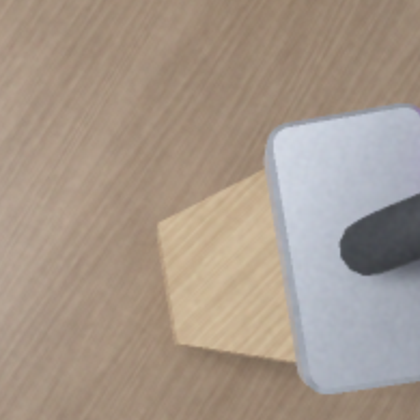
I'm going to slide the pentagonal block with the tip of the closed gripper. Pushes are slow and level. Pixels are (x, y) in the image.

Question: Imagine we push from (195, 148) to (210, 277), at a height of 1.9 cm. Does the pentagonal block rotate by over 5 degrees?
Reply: Yes
